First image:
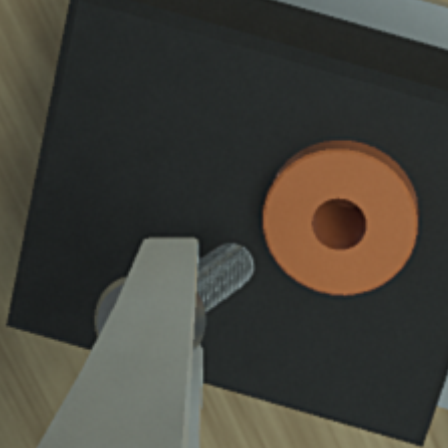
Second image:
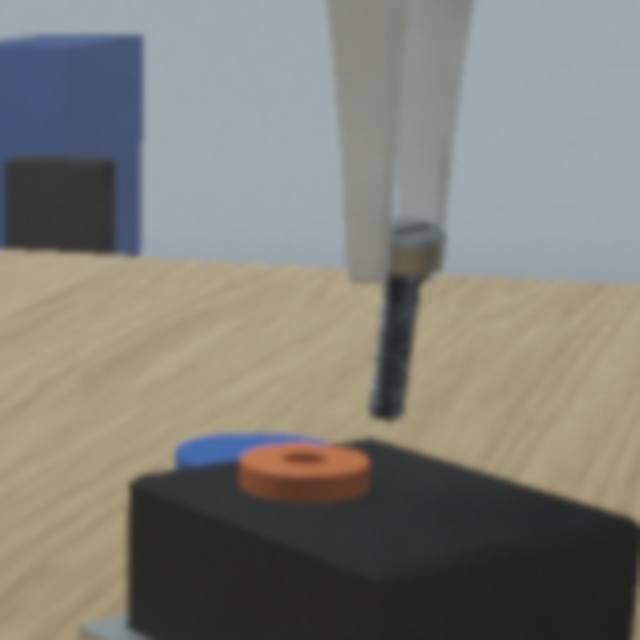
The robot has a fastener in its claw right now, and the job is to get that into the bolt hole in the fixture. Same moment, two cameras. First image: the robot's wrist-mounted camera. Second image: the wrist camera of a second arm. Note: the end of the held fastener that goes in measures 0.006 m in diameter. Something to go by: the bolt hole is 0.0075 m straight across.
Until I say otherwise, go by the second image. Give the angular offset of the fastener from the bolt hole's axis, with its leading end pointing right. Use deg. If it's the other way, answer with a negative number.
-3
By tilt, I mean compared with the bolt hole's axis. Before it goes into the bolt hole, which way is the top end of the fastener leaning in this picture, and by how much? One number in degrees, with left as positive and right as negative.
-3°
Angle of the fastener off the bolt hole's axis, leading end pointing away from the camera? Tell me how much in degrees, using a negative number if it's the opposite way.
12
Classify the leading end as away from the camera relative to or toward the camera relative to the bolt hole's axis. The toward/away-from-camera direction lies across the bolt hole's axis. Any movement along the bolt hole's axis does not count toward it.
toward
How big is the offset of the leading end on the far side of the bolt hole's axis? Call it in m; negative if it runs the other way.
-0.0052
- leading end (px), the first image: (233, 264)
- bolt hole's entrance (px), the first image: (339, 224)
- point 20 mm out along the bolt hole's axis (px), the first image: (324, 280)
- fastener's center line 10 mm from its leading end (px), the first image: (206, 282)
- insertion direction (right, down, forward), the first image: [0.11, -0.34, 0.94]
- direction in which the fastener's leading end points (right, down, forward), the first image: [0.27, -0.19, 0.94]
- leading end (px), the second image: (385, 414)
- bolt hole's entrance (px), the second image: (305, 458)
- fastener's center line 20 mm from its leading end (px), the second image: (401, 294)
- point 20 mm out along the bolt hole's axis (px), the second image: (311, 336)
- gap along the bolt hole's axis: 0.0089 m
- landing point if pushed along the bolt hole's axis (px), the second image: (382, 468)
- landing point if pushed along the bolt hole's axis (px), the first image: (244, 240)
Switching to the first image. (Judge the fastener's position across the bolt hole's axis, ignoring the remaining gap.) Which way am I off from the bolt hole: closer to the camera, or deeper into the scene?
Deeper into the scene.
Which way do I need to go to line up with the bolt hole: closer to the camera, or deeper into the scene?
Closer to the camera.
